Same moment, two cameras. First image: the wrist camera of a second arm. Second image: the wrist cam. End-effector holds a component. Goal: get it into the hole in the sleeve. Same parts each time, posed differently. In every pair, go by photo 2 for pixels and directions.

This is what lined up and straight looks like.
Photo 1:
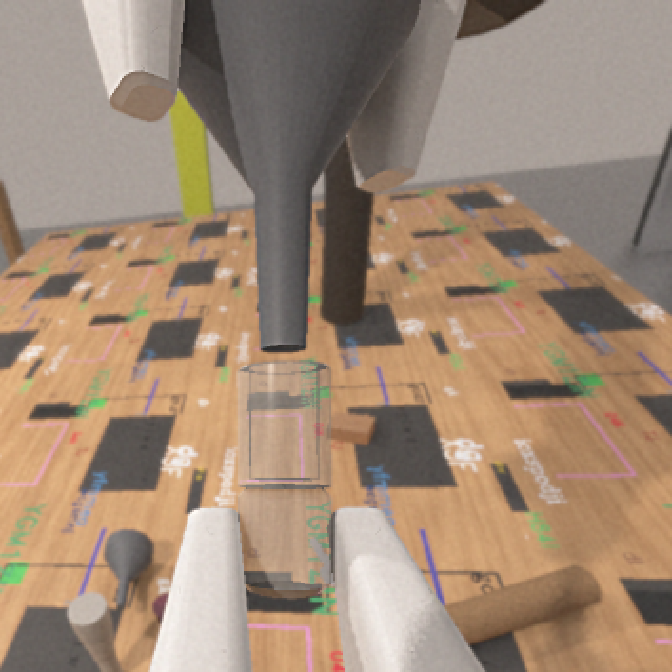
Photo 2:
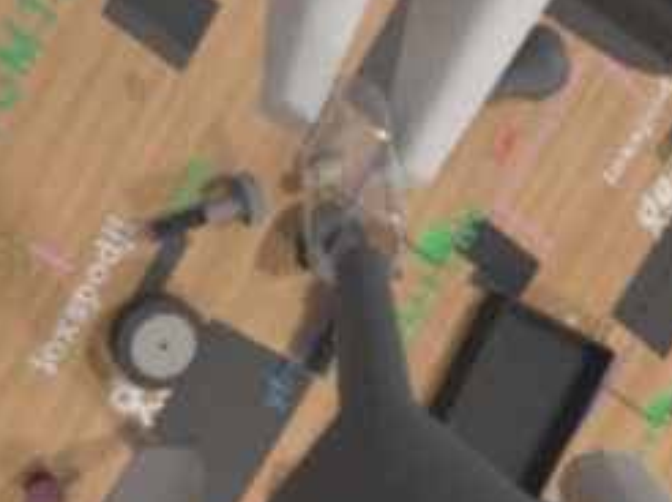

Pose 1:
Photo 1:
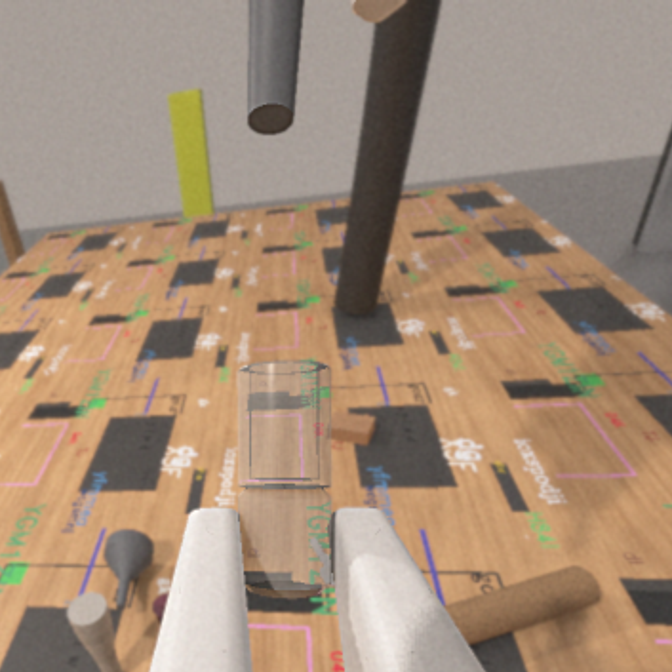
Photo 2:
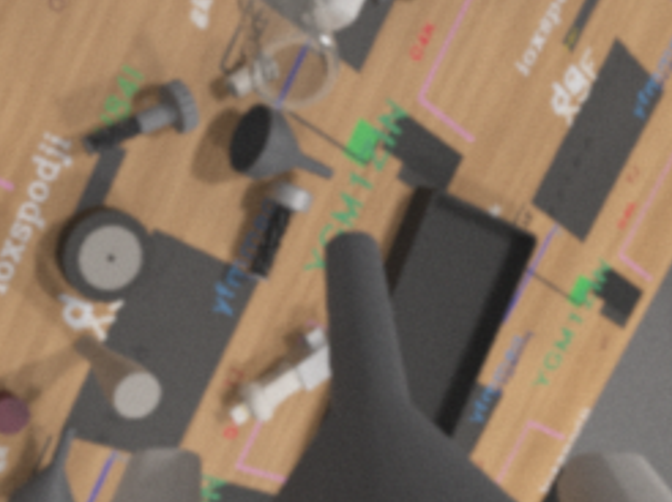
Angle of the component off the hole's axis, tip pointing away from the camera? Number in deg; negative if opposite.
0

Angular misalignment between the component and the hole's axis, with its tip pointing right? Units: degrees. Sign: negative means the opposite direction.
5

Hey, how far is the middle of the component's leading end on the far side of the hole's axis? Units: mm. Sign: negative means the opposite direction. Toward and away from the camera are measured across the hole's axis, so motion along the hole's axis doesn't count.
1

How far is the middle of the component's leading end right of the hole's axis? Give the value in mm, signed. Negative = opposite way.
2

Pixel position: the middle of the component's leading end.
(350, 249)

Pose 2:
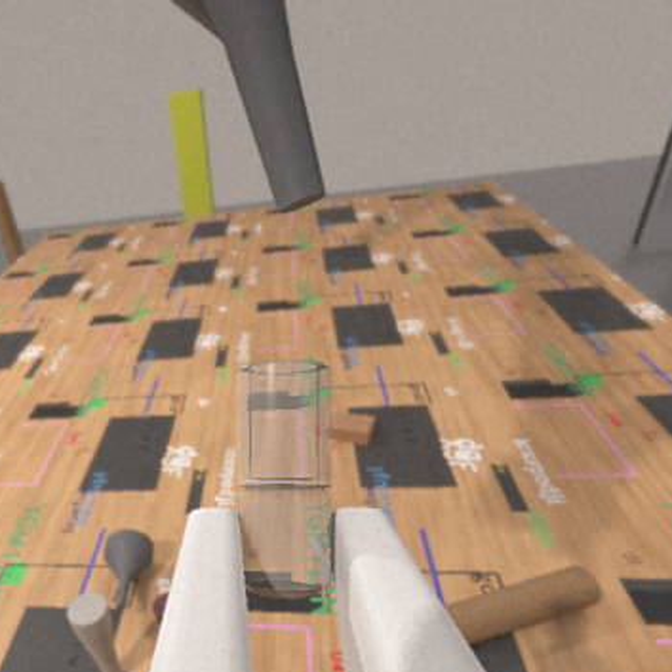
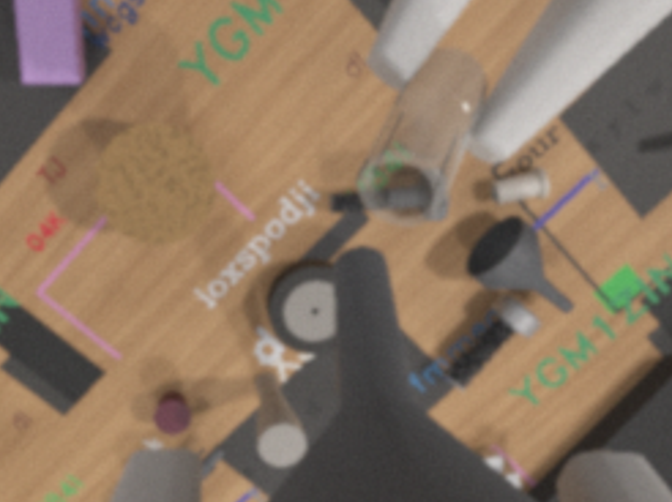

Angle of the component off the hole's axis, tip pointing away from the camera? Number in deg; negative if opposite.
5

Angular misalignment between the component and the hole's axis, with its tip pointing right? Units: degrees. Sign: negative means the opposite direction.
-21

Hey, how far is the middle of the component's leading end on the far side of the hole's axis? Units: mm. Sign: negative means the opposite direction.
-4

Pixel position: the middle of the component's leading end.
(360, 266)

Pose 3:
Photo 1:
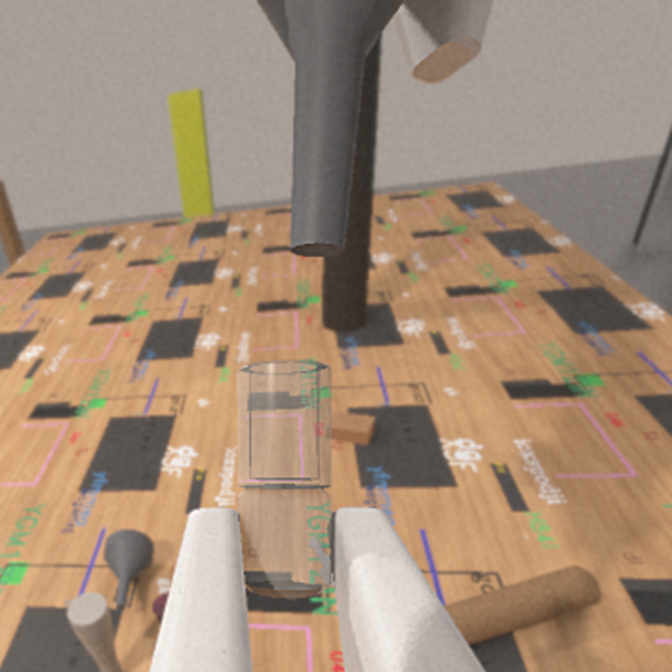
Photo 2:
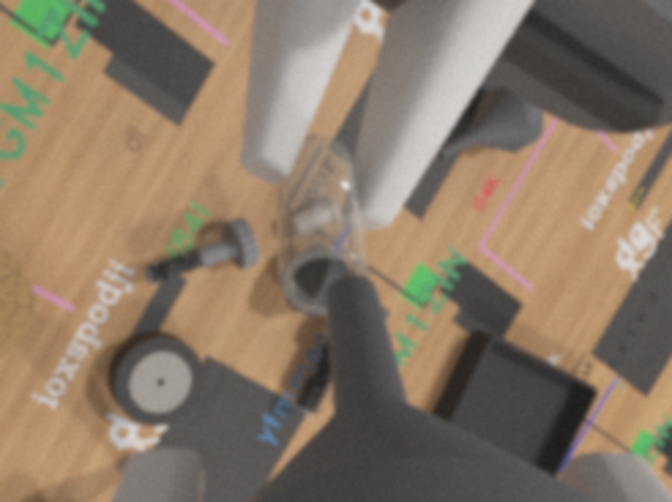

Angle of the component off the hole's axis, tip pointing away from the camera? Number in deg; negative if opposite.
6

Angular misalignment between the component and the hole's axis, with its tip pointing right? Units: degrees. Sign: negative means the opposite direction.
-1

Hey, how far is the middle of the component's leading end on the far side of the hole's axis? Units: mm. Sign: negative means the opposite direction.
-9

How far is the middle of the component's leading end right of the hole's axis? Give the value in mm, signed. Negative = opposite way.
4

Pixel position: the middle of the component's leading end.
(351, 296)
